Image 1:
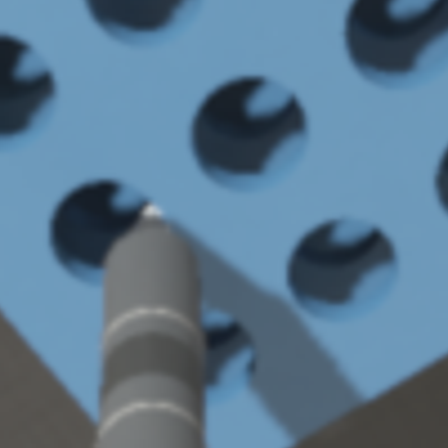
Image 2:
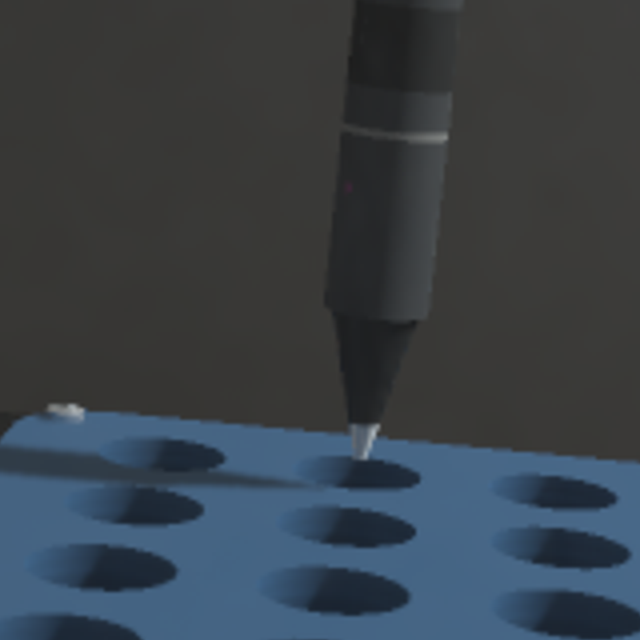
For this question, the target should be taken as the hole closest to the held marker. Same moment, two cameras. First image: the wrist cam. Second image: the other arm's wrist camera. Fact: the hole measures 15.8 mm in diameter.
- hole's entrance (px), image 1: (105, 234)
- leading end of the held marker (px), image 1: (152, 211)
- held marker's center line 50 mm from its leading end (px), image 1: (152, 405)
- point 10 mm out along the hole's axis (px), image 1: (104, 269)
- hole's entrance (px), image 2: (356, 473)
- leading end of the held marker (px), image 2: (359, 459)
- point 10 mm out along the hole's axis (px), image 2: (363, 392)
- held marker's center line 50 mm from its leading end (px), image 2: (404, 36)
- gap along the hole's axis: 3.9 mm
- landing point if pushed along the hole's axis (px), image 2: (357, 491)
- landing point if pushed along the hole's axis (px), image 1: (152, 198)

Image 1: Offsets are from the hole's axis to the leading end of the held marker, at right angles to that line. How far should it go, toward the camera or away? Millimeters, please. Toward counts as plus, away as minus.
-5.4 mm

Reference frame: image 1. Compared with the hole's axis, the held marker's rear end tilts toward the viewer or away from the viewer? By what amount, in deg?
toward, 1.1°

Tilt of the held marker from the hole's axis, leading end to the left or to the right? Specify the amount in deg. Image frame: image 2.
left, 1.0°
